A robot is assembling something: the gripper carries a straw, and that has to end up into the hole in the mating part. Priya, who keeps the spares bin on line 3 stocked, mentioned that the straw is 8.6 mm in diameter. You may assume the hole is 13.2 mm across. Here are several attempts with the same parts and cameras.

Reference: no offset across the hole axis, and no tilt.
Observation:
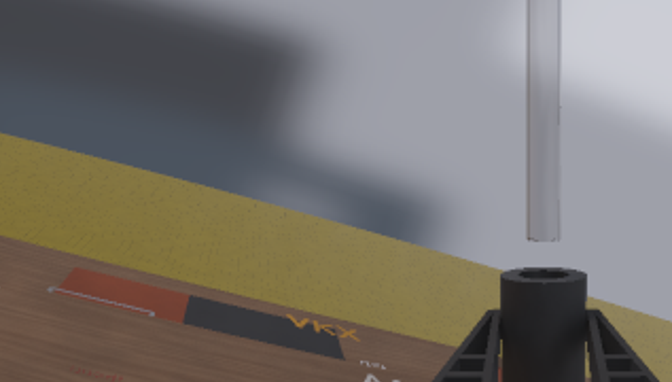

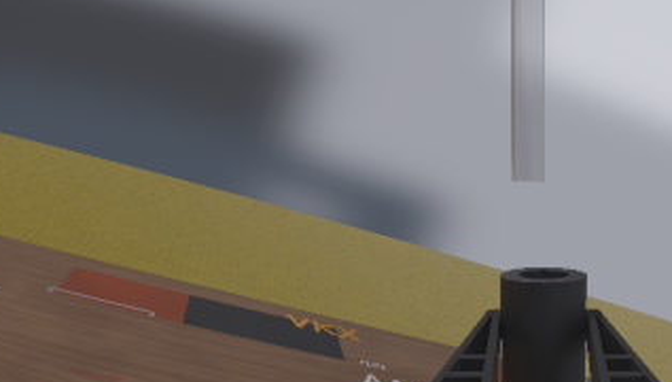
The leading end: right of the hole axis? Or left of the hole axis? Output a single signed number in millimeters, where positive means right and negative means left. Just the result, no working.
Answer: -3.9
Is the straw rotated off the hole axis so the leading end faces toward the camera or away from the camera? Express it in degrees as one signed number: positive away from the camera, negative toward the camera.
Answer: 0
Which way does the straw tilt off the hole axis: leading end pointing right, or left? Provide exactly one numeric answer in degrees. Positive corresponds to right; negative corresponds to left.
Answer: 0
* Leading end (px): (528, 180)
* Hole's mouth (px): (543, 274)

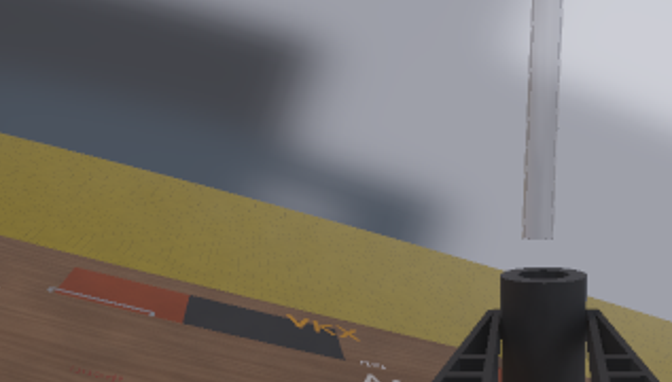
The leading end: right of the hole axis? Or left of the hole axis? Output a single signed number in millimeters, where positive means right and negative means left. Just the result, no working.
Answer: -1.6
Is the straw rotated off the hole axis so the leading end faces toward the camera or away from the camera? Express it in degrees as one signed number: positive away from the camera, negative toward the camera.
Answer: -3
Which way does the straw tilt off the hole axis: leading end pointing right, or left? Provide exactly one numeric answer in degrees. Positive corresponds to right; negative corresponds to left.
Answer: -2
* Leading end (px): (537, 238)
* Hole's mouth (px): (543, 274)

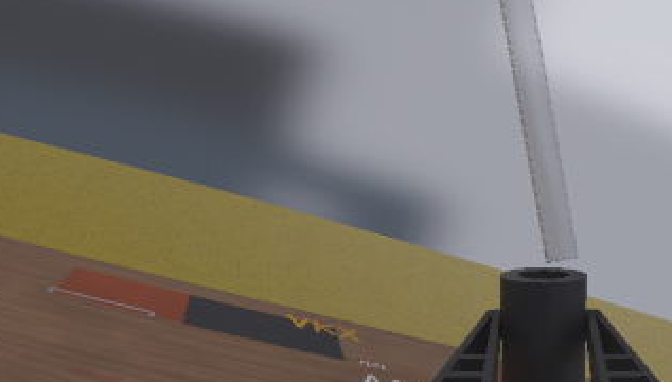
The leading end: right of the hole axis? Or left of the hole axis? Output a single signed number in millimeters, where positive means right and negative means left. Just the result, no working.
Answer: 4.8
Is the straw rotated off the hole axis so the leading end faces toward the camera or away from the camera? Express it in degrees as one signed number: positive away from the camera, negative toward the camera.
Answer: -4
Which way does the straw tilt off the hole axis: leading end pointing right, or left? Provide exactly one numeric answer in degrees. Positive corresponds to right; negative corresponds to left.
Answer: 10
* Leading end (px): (562, 259)
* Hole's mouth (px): (543, 274)

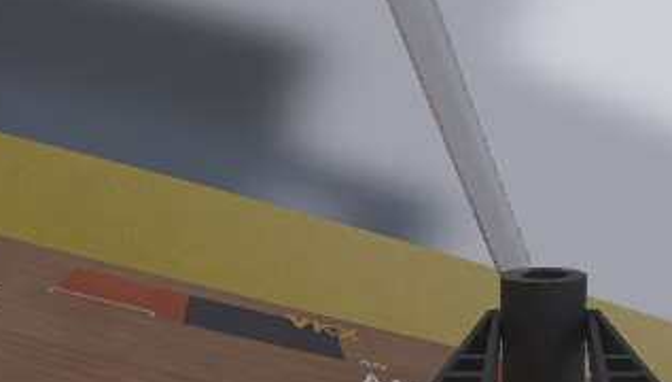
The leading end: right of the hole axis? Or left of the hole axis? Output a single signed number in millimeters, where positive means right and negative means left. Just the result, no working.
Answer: -7.1
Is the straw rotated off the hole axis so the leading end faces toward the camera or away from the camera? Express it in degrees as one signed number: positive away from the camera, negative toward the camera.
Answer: 32
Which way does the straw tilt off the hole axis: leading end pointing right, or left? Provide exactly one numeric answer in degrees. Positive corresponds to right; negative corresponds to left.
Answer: 15
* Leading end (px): (514, 267)
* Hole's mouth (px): (543, 274)

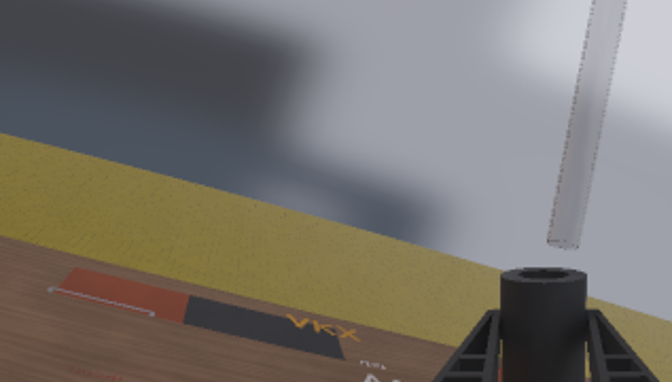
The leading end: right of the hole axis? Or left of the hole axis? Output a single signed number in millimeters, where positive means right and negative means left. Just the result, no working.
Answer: 4.9
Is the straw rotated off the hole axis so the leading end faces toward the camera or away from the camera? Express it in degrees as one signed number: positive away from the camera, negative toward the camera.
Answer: 6
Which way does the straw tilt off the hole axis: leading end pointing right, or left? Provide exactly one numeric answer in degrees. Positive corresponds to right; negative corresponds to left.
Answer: -10
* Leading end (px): (562, 244)
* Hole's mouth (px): (543, 274)

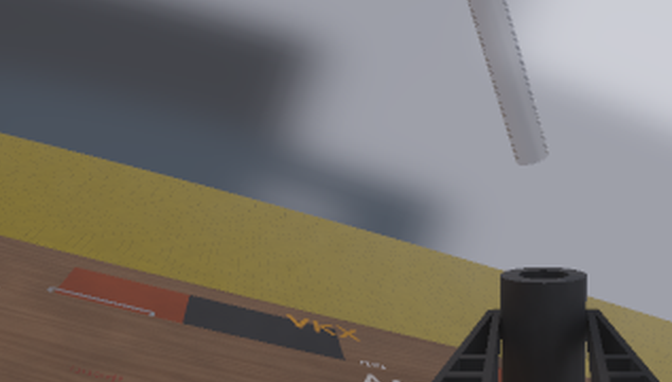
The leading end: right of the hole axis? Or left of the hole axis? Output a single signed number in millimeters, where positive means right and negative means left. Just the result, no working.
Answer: -2.7
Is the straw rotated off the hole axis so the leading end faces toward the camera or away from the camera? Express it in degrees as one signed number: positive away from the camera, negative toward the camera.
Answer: 20
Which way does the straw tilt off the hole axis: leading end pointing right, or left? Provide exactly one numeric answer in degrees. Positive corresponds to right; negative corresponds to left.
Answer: 15
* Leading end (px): (532, 157)
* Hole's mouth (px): (543, 274)

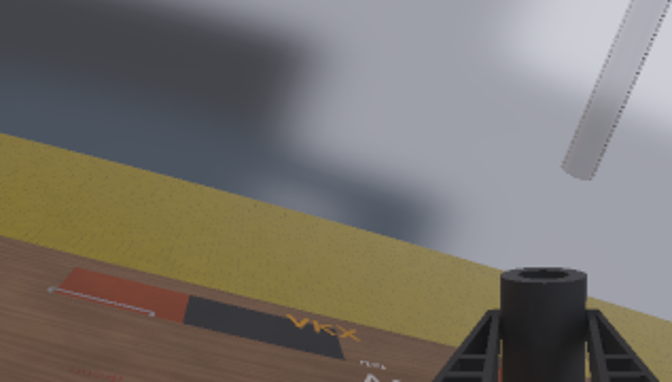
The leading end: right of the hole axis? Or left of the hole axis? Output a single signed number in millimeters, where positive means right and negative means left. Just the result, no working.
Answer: 8.3
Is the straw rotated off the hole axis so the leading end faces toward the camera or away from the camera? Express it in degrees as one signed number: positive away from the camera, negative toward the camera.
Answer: 20
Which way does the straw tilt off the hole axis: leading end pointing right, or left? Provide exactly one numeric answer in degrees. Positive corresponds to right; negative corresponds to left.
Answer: -21
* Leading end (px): (577, 172)
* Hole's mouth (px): (543, 274)
